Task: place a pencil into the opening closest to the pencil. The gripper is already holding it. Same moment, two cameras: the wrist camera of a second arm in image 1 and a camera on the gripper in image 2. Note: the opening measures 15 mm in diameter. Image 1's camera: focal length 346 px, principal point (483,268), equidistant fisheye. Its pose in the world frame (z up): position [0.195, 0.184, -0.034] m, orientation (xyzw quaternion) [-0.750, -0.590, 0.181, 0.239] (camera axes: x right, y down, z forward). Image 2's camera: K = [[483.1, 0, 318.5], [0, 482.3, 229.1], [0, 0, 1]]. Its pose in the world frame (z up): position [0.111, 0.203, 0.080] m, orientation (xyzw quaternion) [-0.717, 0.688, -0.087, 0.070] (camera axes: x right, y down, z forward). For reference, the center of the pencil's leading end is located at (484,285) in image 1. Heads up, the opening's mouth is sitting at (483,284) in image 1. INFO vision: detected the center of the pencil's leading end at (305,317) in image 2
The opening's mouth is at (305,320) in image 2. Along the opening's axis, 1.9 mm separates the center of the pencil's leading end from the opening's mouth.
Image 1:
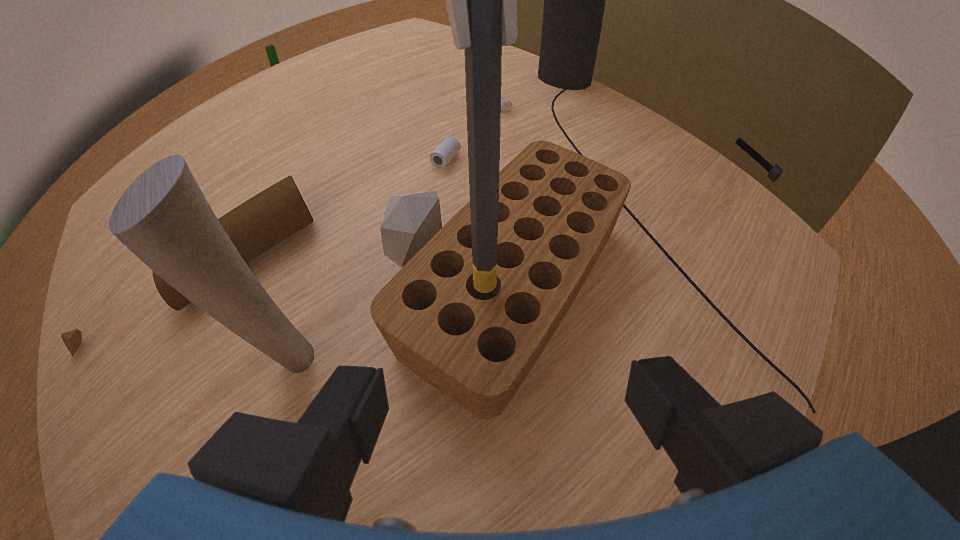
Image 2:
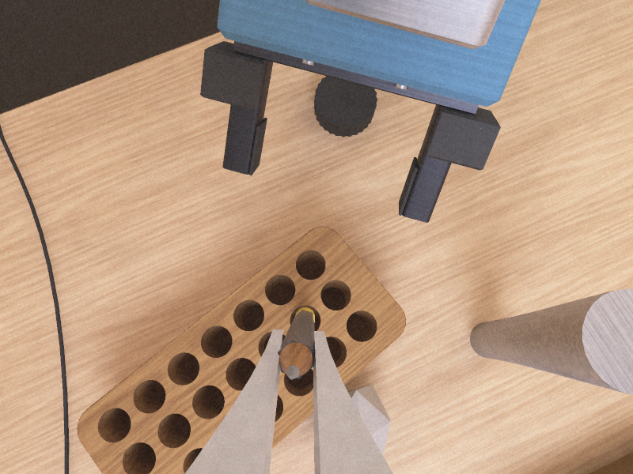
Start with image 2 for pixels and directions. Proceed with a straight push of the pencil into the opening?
No. Tilt the pencil's top 8° up in the image, pivoting on its lower end. Then slide it straight in.
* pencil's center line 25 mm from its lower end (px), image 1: (484,241)
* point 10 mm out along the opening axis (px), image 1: (483,271)
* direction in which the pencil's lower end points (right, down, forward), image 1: [0.01, 0.67, 0.74]
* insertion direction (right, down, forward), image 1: [-0.01, 0.57, 0.82]
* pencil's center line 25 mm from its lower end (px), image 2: (304,322)
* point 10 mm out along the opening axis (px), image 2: (305,320)
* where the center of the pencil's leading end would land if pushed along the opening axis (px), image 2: (305,317)
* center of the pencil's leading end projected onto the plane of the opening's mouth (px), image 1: (484,288)
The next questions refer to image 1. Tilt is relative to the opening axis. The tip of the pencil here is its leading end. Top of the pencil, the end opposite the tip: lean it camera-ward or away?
Camera-ward
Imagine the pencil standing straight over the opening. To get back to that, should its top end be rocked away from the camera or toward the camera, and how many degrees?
Toward the camera, 8 degrees.
